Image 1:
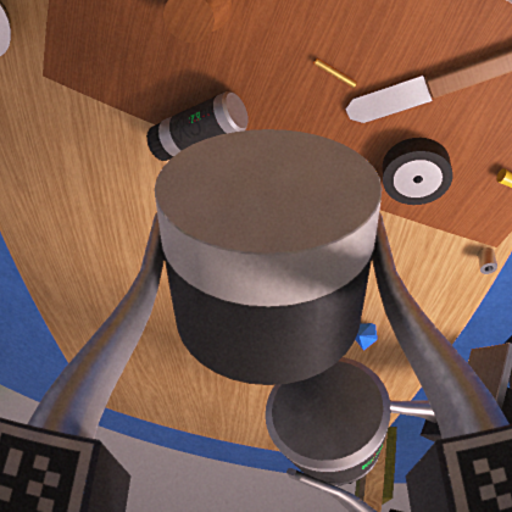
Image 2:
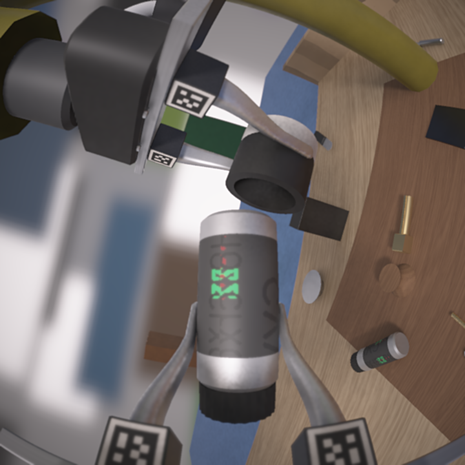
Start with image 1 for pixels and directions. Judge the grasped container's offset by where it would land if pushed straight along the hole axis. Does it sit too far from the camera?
No.
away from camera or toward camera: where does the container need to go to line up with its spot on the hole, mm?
away from camera, 12.9 mm
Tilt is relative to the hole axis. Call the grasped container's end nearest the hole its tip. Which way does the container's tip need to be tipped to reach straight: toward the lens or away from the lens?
Away from the lens, by 17°.
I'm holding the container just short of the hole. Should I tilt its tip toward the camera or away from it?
Away from the camera.
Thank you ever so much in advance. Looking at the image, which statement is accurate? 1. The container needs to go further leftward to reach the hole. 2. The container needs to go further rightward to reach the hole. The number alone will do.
1
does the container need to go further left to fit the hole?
yes
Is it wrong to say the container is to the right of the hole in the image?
No
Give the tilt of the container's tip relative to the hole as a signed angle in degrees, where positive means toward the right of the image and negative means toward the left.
-8°
